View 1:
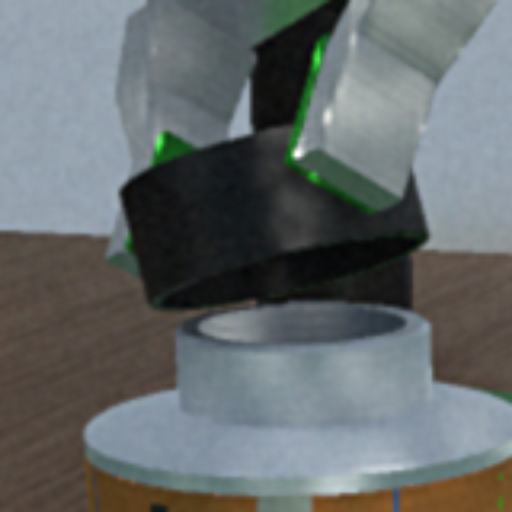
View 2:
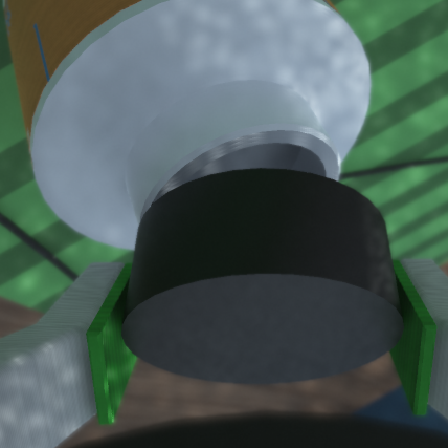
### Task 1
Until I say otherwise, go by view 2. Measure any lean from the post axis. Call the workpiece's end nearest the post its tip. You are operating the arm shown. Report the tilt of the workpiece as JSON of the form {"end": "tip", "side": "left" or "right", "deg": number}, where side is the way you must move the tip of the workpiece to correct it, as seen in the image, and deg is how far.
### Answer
{"end": "tip", "side": "left", "deg": 21}

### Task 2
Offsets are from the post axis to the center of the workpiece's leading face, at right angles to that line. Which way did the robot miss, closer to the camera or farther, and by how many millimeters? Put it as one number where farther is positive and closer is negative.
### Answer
+2.2 mm

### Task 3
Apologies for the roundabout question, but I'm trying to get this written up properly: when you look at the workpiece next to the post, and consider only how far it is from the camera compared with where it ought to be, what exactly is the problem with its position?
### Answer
It's too far from the camera

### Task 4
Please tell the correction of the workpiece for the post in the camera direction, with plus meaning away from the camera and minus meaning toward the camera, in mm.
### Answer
-2.2 mm

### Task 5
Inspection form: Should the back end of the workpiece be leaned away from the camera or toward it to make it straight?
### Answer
The back end should be leaned 5° away from the camera.

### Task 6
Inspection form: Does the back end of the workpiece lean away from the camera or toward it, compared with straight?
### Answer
The back end leans 5° toward the camera.

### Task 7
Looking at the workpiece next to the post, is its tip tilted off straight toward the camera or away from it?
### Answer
Its tip is tilted off away from the camera.
